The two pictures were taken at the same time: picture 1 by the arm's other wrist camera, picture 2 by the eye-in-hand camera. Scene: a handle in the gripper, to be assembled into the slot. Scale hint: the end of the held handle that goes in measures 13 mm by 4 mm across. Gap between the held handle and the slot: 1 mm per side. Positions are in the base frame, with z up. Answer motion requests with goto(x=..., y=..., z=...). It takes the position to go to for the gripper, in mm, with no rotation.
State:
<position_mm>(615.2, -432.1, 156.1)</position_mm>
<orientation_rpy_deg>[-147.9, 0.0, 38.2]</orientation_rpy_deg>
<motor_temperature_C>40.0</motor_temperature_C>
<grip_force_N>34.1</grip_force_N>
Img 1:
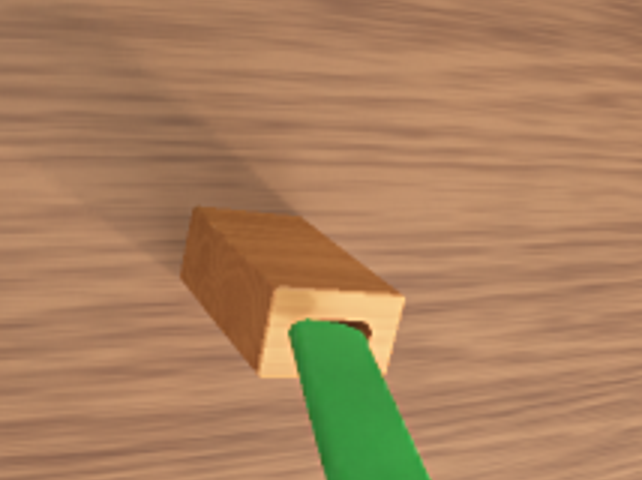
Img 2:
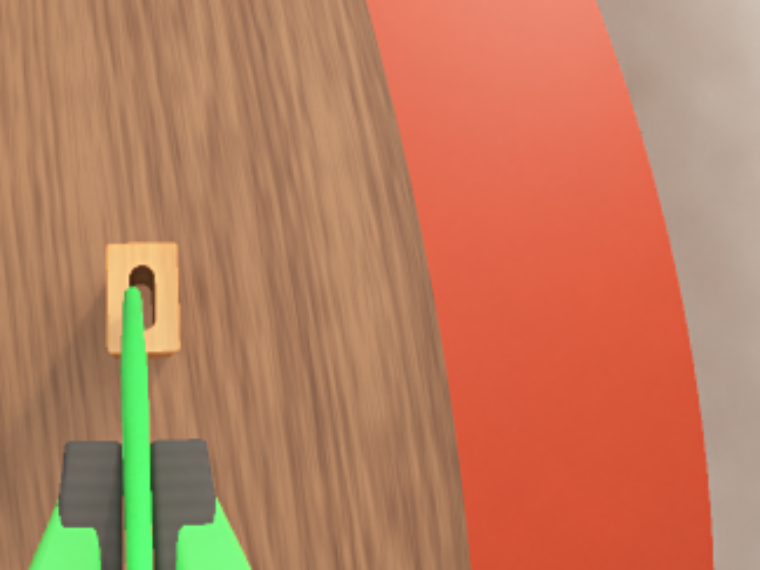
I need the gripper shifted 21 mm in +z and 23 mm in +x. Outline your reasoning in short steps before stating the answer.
Now at (615.2, -432.1, 156.1)
Move by (23.0, 0.0, 21.0)
x: 615.2 + 23.0 = 638.2
y: -432.1 + 0.0 = -432.1
z: 156.1 + 21.0 = 177.1
So: goto(x=638.2, y=-432.1, z=177.1)
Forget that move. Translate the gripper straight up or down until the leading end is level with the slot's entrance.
goto(x=615.2, y=-432.1, z=153.7)
